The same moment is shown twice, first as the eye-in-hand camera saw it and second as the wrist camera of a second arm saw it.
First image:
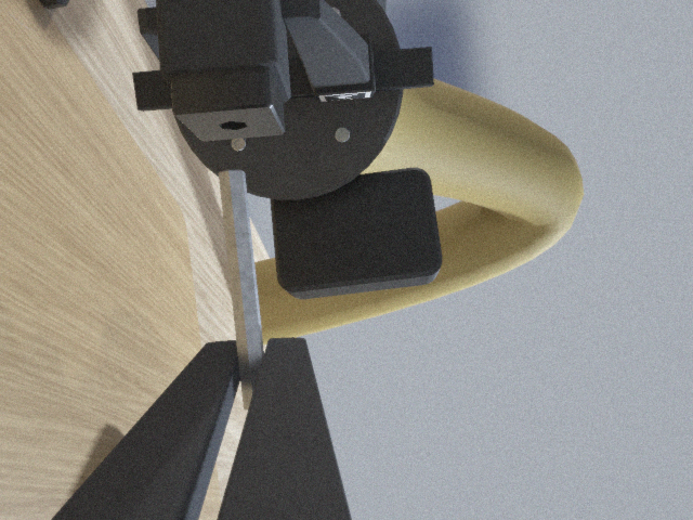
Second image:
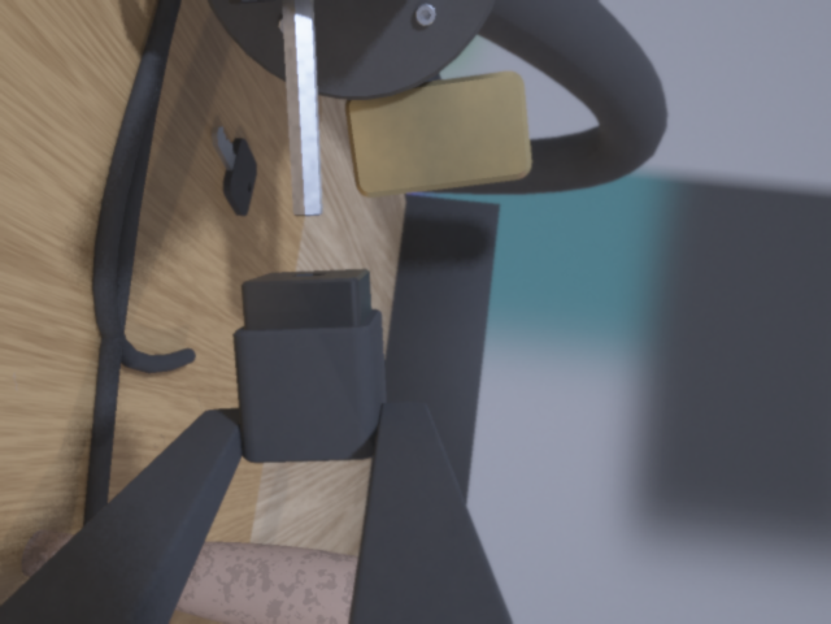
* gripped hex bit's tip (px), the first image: [231, 171]
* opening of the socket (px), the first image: [233, 125]
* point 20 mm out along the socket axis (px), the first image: [241, 244]
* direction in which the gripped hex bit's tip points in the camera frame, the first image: [-0.11, -0.99, 0.00]
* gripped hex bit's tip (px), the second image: [308, 215]
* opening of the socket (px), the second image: [309, 274]
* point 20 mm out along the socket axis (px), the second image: [300, 128]
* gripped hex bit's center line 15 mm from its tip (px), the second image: [302, 106]
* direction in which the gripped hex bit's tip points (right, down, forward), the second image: [0.02, 0.98, 0.20]
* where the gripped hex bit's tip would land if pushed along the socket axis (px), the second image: [311, 273]
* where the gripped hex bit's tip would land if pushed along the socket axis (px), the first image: [228, 120]

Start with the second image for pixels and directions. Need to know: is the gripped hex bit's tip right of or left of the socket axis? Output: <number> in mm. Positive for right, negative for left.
0.3

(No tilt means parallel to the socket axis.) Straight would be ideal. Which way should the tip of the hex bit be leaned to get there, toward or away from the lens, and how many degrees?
Toward the lens, 3.6°

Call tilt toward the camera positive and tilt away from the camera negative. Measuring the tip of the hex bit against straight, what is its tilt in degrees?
-3.6°

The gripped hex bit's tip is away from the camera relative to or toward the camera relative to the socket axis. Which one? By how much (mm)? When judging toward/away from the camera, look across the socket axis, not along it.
2.8 mm away
